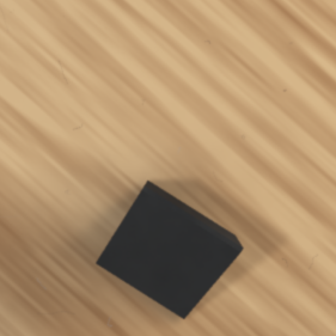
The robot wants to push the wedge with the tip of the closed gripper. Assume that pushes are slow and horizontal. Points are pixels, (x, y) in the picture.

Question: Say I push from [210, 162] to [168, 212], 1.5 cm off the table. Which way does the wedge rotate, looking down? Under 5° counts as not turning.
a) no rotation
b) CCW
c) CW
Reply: b
